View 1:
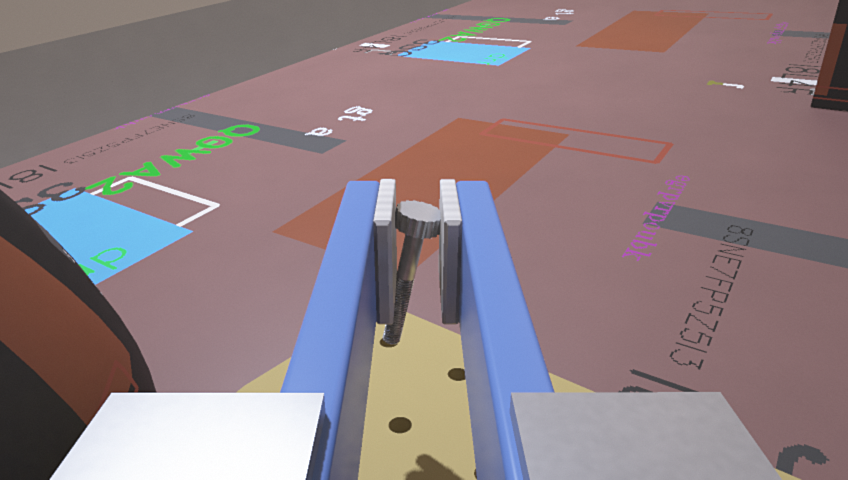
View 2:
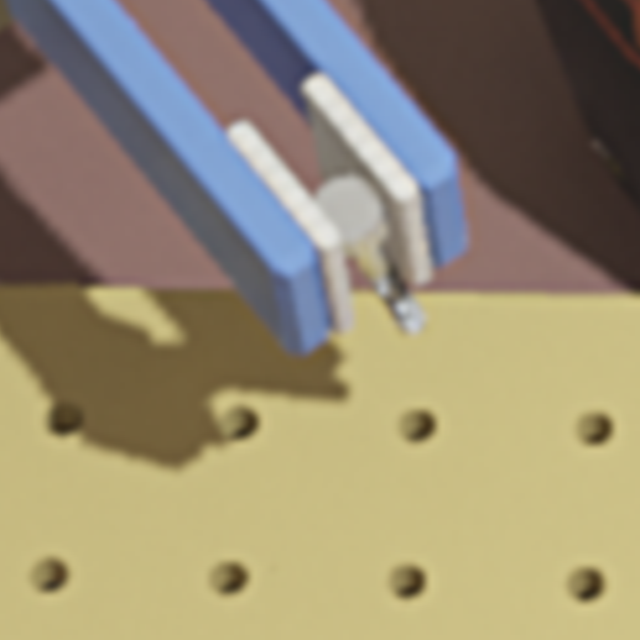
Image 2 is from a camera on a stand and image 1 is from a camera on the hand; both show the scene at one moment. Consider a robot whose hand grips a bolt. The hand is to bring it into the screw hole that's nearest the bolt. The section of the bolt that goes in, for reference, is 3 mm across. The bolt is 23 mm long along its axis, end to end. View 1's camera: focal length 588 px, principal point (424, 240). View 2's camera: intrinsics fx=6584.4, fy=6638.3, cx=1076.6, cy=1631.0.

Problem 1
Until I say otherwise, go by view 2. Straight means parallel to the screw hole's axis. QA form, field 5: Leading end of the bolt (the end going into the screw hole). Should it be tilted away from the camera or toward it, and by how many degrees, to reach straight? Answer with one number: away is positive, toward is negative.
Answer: -4°
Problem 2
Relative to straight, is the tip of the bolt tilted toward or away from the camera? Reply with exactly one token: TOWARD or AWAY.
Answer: AWAY
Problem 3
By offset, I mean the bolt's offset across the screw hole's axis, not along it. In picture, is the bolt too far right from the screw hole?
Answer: Yes
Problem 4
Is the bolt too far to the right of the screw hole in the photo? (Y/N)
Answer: Y
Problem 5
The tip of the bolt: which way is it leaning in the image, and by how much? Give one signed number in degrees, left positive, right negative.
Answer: -11°
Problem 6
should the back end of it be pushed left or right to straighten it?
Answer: right
